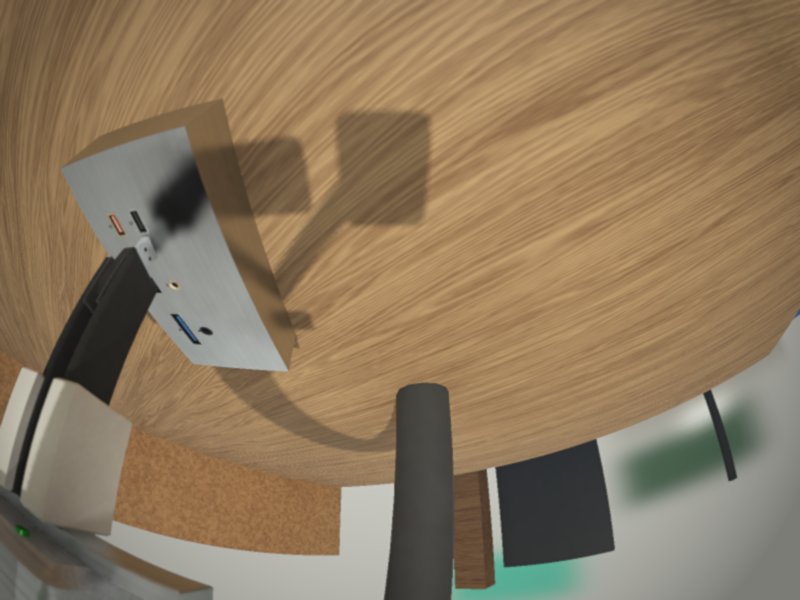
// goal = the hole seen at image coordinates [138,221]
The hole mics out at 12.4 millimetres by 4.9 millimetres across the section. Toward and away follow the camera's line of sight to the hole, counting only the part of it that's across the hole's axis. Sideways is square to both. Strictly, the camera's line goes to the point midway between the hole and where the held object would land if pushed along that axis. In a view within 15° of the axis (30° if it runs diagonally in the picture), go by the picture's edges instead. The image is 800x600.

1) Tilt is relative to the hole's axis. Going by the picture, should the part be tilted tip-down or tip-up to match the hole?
tip-up

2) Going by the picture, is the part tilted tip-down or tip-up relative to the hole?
tip-down

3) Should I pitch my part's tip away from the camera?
No.

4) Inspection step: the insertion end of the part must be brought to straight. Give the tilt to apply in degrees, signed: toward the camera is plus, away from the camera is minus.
5°

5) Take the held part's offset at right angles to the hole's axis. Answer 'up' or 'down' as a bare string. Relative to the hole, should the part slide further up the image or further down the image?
up

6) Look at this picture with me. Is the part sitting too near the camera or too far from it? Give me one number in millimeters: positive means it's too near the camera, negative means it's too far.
-8 mm

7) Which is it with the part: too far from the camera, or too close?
Too far from the camera, 8 mm.
